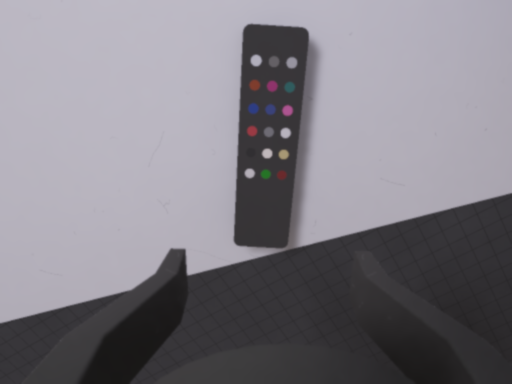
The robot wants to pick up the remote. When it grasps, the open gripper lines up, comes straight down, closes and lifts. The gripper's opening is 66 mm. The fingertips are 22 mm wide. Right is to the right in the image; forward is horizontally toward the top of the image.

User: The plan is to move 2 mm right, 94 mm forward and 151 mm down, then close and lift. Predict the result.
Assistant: It's held firmly, and lifts cleanly.
